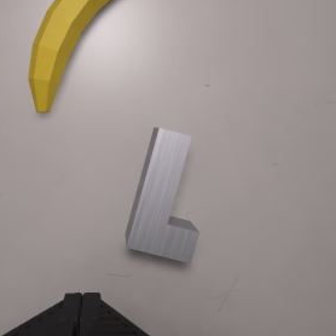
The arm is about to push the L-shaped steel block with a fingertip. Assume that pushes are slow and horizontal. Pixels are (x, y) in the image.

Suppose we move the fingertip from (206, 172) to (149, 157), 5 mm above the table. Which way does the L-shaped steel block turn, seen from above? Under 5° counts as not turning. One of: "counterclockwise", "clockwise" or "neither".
counterclockwise

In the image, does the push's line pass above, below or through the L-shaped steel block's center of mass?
Above it

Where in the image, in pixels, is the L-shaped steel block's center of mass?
(160, 199)

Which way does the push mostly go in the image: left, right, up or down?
left
